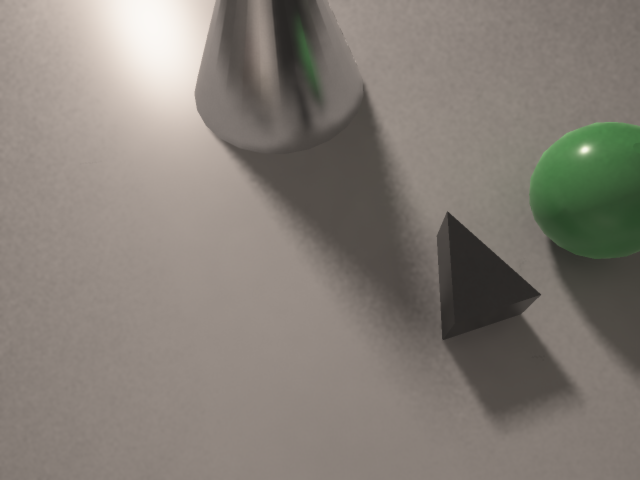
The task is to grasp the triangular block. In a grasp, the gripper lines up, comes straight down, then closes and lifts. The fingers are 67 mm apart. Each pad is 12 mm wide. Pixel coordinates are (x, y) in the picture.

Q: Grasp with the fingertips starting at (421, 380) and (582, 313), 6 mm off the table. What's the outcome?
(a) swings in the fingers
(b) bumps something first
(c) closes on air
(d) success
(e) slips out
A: c
